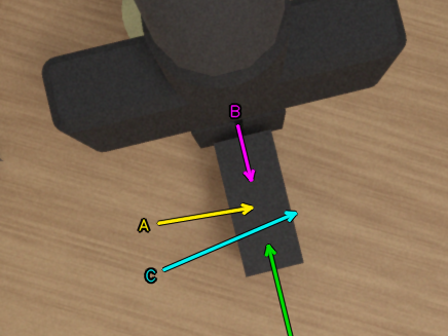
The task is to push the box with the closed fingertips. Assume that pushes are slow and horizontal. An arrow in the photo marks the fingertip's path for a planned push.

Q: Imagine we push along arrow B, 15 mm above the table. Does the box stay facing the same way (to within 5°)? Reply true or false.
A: true
